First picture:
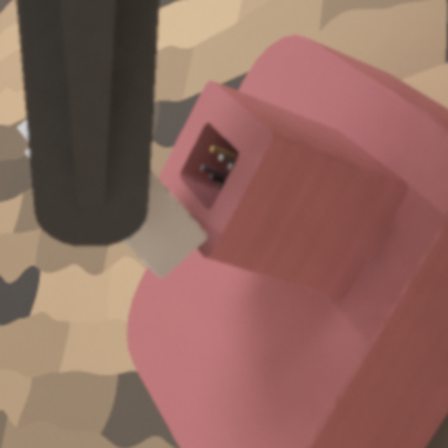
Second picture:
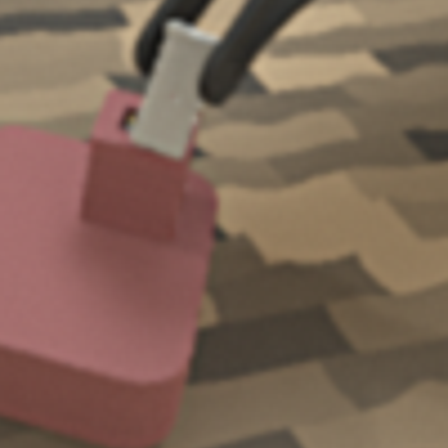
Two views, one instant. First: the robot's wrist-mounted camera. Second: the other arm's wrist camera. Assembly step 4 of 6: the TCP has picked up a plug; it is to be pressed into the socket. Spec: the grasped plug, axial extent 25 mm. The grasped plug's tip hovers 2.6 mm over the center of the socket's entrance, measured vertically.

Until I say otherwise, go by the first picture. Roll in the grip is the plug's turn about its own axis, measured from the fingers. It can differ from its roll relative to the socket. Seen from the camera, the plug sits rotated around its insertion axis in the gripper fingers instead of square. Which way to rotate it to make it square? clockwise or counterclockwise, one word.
clockwise
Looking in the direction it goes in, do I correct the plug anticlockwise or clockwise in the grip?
clockwise
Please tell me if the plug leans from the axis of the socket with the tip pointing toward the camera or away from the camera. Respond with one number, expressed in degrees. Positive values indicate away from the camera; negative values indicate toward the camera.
17
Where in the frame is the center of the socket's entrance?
[208, 165]
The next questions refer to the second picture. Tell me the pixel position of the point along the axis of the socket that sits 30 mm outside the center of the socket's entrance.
[169, 4]
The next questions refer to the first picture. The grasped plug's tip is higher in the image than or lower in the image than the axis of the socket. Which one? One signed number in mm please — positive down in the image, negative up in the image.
11
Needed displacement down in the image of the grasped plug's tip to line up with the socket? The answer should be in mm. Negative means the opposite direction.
-11
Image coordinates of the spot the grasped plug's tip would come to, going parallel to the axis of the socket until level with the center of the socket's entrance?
[182, 242]
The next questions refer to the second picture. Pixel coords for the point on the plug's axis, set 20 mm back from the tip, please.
[189, 55]
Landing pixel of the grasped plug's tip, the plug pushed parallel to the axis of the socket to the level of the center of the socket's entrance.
[154, 156]
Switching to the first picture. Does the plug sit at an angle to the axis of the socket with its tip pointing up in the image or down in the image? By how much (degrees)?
Down, 22 deg
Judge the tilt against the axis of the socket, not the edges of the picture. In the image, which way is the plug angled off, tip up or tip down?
Tip down
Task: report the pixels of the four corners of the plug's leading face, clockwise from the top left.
[125, 237], [171, 196], [210, 237], [161, 281]
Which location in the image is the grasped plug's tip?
[166, 237]
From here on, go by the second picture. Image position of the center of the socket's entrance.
[147, 123]
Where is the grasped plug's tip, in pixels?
[156, 146]
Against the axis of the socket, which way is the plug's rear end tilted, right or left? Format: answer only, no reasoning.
Right
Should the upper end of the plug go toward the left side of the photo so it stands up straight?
Yes
